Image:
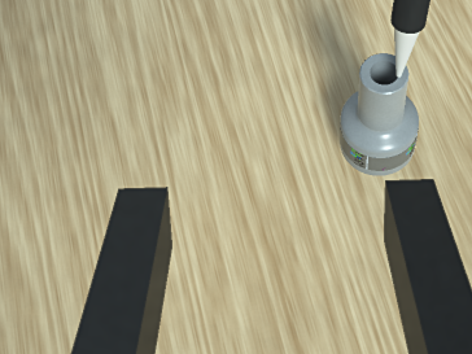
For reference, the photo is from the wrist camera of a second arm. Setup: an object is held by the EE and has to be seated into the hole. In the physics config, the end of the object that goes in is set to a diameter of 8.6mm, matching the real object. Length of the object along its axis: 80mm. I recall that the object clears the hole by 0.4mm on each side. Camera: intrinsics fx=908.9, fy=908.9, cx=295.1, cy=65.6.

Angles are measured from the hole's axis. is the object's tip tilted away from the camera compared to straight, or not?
no
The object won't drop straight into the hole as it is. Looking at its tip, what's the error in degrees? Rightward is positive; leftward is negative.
-2°
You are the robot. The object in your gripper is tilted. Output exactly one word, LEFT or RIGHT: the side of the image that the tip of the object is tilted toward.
LEFT
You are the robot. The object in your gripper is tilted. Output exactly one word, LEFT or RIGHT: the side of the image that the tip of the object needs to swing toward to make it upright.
RIGHT
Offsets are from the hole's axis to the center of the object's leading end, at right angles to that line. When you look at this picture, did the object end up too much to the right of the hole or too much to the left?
right
